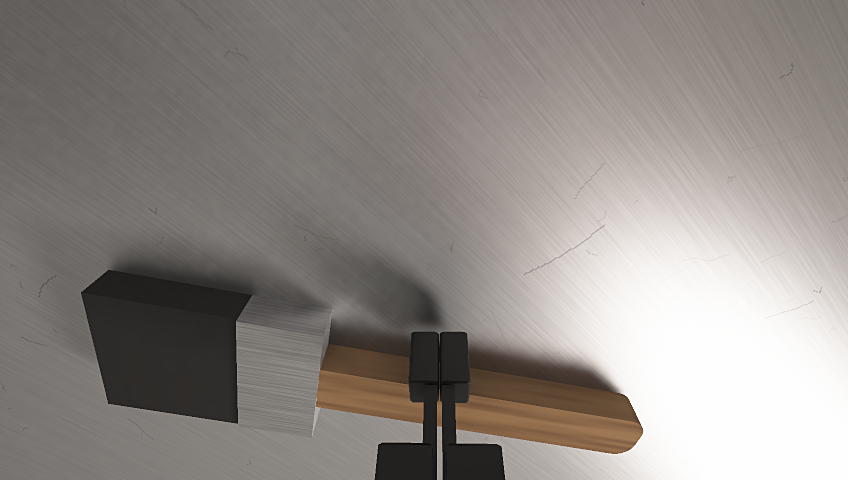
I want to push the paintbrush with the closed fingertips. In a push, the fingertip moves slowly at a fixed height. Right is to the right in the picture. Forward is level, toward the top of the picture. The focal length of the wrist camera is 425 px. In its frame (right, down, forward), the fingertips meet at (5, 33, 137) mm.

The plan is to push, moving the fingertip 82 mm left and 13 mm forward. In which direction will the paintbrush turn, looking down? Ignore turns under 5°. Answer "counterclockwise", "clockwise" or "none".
counterclockwise
